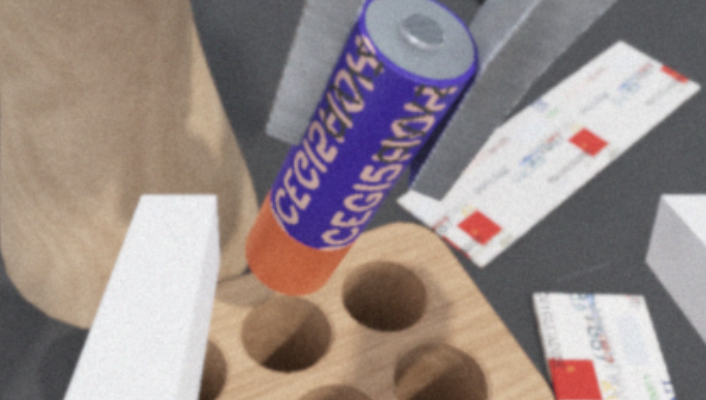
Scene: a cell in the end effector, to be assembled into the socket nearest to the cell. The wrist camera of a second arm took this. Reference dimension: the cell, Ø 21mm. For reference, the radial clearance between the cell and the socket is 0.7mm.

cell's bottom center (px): [289, 255]
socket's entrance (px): [286, 330]
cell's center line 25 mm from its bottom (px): [325, 193]
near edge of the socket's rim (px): [284, 370]
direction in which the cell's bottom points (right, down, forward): [-0.31, 0.54, 0.78]
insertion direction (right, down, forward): [-0.03, 0.64, 0.77]
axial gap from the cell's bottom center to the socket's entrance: 23.7 mm
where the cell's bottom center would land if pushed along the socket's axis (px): [286, 313]
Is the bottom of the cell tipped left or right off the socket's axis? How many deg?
left, 16 degrees
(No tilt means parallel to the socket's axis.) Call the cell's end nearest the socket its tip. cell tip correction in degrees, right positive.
16
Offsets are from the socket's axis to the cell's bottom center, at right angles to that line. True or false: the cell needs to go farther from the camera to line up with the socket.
False
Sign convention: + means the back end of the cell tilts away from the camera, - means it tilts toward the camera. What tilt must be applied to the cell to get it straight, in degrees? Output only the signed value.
+5
